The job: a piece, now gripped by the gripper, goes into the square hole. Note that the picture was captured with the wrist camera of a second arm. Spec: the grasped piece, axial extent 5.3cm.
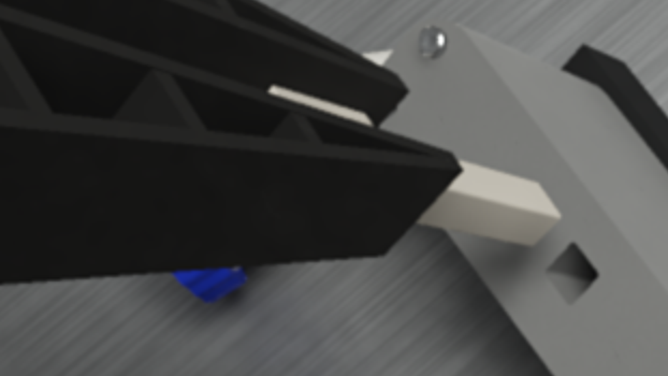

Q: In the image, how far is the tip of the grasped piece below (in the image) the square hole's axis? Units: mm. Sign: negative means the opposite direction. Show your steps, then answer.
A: Tip at (535, 215), square hole at (571, 273)
Gap along the axis ≈ 9.8 mm
Pushed straight in, it lands at (571, 224)
Its miss has a component of 48.8 px toward the top of the picture
Scale that way ≈ 6.22 px/mm
Offset = 48.8 / 6.22 = 7.8 mm
So: -7.8

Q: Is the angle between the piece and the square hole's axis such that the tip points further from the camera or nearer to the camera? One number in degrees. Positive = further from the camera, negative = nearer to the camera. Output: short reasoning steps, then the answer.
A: If it were straight, the piece would be seen about 36° from end-on
It's seen about 36° from end-on
Its rear end leans 36 - 36 = 0°
So: 0

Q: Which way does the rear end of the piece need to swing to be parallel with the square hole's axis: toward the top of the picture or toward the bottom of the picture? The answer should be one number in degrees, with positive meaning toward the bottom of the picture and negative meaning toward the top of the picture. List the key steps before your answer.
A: Tip at (535, 215)
10 mm back along its center line: (495, 205)
If it were straight, that would be at (495, 205)
The difference has a component of 0.0 px toward the top of the picture
At about 6.89 px/mm, that's 0.0 / 6.89 = 0.0 mm
Its rear end leans asin(0.0 / 10) = 0° that way
So: 0

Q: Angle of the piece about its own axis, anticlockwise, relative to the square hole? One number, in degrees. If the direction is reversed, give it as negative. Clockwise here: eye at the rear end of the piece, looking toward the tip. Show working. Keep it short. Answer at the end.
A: Across its tip, its midline runs from (522, 228) to (548, 201)
Matched to the square hole, that would run from (523, 229) to (548, 201)
So it's rolled about 2° clockwise
So: -2
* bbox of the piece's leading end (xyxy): [511, 186, 559, 243]
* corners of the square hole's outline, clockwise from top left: (573, 240), (600, 275), (570, 307), (543, 272)
